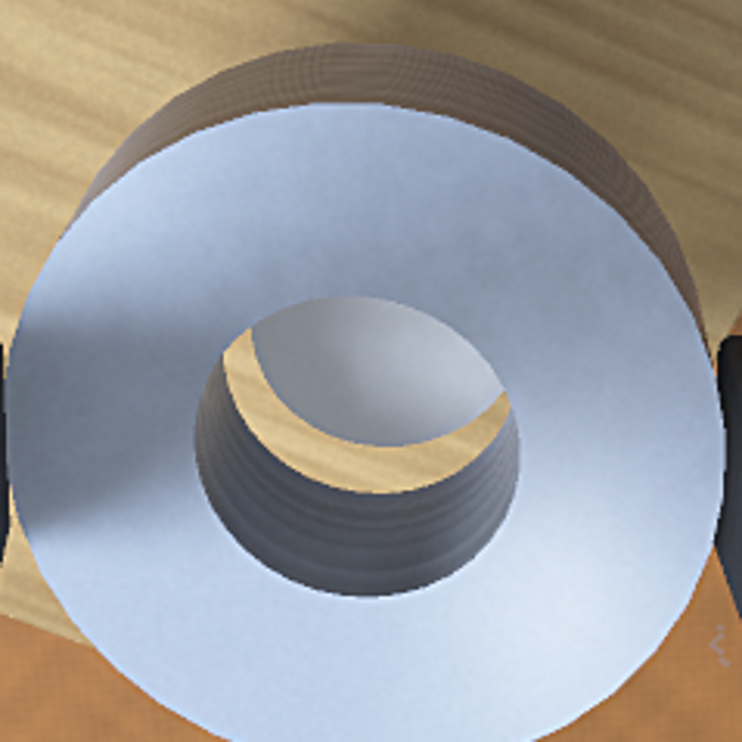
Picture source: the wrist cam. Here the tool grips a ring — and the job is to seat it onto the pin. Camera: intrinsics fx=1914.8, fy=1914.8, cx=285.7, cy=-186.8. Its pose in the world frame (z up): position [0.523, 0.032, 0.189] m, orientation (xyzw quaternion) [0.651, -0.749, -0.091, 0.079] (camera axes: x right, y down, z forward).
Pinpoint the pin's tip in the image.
[389, 323]
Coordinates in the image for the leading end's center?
[370, 356]
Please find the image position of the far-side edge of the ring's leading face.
[396, 653]
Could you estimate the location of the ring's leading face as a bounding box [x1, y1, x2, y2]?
[48, 41, 704, 651]
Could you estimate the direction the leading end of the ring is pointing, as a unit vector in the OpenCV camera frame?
[0.12, -0.19, 0.98]
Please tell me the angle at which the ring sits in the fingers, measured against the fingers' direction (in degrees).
7.3
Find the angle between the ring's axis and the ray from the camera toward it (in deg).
26.9
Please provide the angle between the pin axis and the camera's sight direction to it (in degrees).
28.8
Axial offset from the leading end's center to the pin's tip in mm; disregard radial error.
3.7 mm
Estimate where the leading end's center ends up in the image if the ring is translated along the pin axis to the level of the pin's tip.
[368, 335]
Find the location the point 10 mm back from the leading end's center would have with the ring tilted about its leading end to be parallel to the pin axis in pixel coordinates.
[375, 420]
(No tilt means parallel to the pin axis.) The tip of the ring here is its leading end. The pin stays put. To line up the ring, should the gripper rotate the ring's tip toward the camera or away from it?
Rotate the tip 3.6° toward the camera.
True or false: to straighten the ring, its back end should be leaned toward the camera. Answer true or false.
false
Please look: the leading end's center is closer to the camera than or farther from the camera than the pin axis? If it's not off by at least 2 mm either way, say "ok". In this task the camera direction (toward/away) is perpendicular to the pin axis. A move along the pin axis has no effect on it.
ok
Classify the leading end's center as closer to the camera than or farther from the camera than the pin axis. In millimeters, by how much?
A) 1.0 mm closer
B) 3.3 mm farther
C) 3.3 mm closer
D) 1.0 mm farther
D
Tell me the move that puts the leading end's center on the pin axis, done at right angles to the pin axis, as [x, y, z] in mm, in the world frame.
[0.9, -2.0, 0.0]
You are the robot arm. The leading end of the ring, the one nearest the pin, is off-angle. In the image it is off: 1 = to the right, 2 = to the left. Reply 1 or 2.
1
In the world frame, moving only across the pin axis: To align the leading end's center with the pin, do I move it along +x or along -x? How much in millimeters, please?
0.9 mm +x
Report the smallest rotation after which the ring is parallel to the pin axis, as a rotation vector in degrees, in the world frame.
[6, -4, 0]
